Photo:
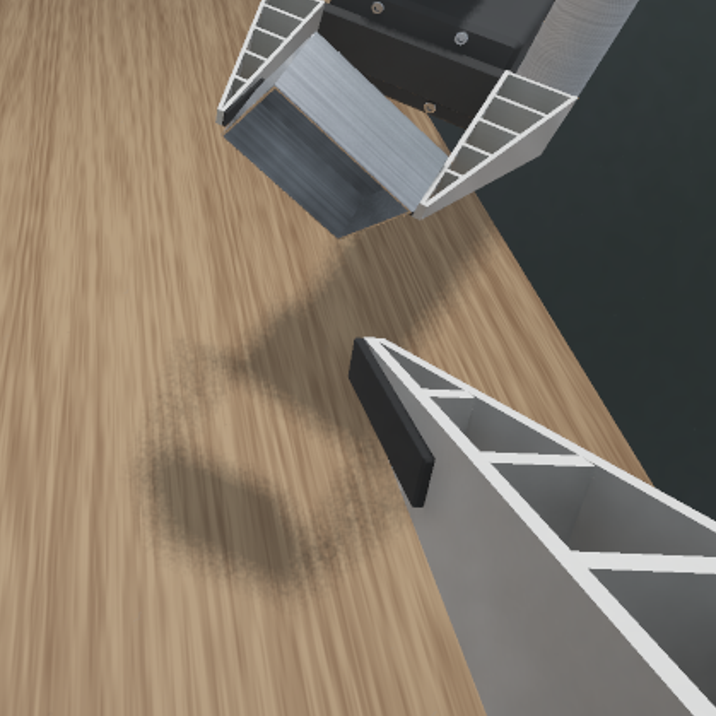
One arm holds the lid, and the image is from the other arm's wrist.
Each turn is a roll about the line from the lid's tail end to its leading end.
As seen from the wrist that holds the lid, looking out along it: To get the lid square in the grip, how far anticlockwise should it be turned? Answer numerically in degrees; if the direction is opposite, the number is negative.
-29
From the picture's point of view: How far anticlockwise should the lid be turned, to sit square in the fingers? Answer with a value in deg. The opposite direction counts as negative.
29
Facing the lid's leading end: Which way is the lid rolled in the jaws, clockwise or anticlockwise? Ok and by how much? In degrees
29° clockwise
